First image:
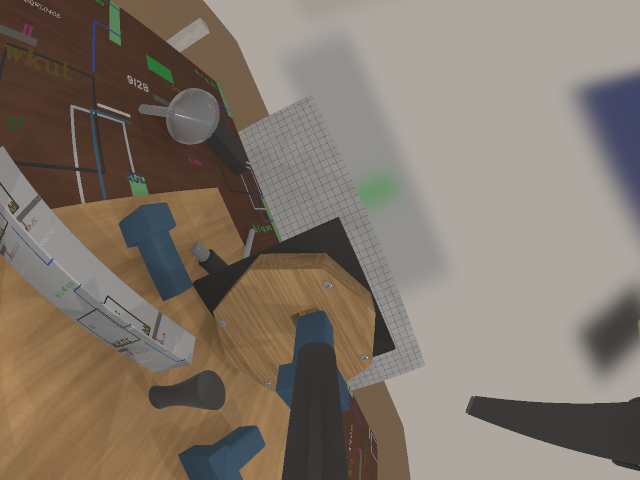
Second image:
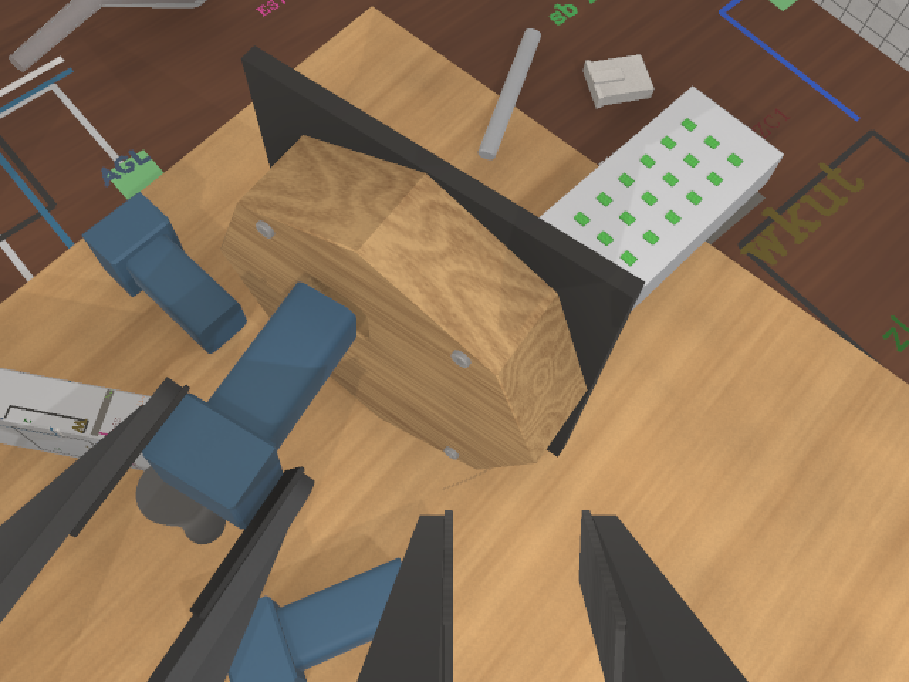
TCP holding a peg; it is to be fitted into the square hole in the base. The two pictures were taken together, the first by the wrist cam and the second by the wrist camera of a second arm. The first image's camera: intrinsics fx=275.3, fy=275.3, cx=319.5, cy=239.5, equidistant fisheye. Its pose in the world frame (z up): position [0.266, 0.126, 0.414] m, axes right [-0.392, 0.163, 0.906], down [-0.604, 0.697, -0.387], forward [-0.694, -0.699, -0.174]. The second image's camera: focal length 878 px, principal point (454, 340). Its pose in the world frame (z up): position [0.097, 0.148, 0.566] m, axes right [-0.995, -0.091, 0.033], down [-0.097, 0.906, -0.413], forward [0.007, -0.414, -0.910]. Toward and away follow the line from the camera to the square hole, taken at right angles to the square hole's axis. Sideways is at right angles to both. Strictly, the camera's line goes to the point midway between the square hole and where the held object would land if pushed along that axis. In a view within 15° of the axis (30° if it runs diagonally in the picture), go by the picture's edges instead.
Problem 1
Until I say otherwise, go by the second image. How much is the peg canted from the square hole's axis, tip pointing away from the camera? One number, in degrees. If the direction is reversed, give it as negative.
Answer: 3
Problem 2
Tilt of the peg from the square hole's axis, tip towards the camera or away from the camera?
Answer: away
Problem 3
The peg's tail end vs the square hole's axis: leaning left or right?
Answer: right
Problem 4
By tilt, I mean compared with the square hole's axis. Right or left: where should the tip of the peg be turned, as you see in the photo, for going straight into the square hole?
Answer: right
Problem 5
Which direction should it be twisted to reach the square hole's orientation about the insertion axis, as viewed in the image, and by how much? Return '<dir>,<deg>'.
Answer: counterclockwise,4
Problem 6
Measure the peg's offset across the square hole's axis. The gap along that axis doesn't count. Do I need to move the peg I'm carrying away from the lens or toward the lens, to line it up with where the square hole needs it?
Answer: I need to move it away from the lens.
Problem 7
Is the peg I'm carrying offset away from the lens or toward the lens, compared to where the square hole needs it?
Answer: It's offset toward the lens.
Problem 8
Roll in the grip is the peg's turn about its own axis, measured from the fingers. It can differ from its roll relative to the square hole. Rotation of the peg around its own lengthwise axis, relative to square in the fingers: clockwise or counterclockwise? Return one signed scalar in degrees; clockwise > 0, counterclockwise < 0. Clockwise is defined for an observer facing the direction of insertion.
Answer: -21
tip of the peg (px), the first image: (315, 324)
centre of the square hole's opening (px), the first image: (309, 324)
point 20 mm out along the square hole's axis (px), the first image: (305, 345)
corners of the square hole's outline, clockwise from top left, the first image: (288, 317), (316, 307), (329, 330), (302, 339)
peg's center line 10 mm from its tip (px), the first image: (315, 336)
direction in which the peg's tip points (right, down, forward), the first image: [0.00, -0.38, 0.93]
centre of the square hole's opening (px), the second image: (339, 309)
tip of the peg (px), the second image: (327, 310)
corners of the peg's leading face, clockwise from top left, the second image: (296, 278), (356, 313), (356, 341), (300, 308)
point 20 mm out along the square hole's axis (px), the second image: (289, 367)
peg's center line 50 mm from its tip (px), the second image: (207, 476)
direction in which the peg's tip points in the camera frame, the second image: [0.50, -0.78, 0.39]
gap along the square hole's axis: 3.7 mm
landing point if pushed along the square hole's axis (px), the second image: (336, 300)
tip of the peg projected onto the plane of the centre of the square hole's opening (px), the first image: (315, 321)
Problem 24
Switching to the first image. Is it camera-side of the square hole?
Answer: Yes.
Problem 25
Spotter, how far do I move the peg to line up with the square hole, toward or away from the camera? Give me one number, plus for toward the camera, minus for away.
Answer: -2.8 mm
